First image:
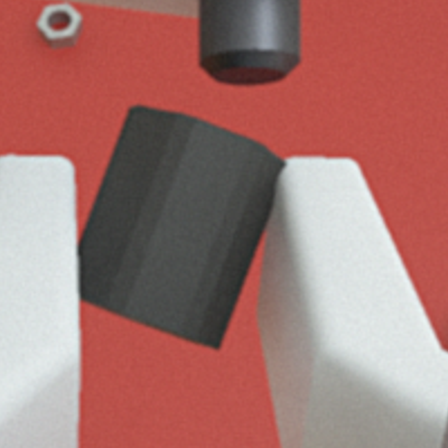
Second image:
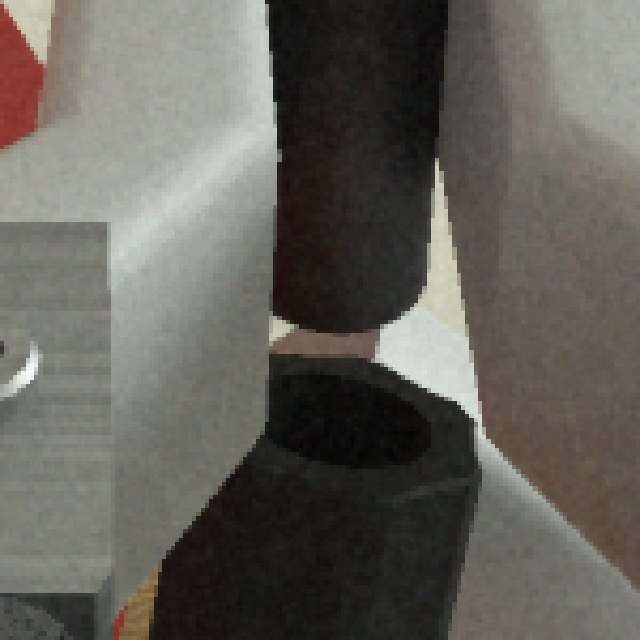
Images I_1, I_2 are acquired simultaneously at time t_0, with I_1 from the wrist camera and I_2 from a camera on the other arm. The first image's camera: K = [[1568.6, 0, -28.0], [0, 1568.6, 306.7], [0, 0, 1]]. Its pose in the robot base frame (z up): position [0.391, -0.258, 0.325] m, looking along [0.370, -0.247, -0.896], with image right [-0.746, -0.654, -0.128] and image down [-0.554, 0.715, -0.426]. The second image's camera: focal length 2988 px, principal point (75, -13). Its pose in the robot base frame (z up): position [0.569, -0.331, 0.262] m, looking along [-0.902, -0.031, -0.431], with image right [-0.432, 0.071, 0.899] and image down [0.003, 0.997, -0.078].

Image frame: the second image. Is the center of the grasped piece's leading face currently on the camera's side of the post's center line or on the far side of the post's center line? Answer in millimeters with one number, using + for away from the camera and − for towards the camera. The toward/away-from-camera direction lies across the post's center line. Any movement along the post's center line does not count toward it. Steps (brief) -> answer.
The second image: leading end at (339, 420), post at (334, 285)
The first image: leading end at (208, 135), post at (249, 76)
Let g be the gap along the axis, d the offset away from the second image's camera, and s the offset to the right in the second image
s ≈ 0.6 mm
In the second image it looks 6.4 mm out along the axis: 0.7 g - 0.71 d = 6.4
In the first image it looks 4.8 mm out along the axis: 0.97 g + 0.06 d - 0.25 s = 4.8
Solving: g = 5.3 mm, d = -3.8 mm
Answer: -3.8
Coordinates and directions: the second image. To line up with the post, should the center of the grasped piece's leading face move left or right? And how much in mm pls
left, 0.6 mm
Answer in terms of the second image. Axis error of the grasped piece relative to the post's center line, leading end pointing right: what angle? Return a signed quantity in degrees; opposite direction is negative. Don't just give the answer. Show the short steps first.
Leading end at (339, 420)
10 mm back along its center line: (304, 597)
If it were straight, that would be at (332, 555)
The difference has a component of 24.7 px left
At about 20.22 px/mm, that's 24.7 / 20.22 = 1.2 mm
Its rear end leans asin(1.2 / 10) = 7° that way, so its leading end points right
Answer: 7
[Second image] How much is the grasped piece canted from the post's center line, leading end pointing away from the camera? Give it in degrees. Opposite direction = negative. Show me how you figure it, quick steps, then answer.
Leading end at (339, 420)
10 mm back along its center line: (304, 597)
If it were straight, that would be at (332, 555)
The difference has a component of 52.8 px towards the camera
At about 15.88 px/mm, that's 52.8 / 15.88 = 3.3 mm
Its rear end leans asin(3.3 / 10) = 19° that way, so its leading end points away from the camera
Answer: 19
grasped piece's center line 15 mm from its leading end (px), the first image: (145, 301)
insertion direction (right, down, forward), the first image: [0.01, -0.99, 0.12]
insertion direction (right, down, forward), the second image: [-0.02, -0.77, -0.64]
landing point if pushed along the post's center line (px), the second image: (343, 342)
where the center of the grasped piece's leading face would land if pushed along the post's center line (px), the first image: (208, 73)
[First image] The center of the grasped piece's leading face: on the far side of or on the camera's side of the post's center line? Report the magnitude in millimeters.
camera's side, 1.4 mm
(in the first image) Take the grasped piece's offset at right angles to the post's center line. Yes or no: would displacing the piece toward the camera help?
No
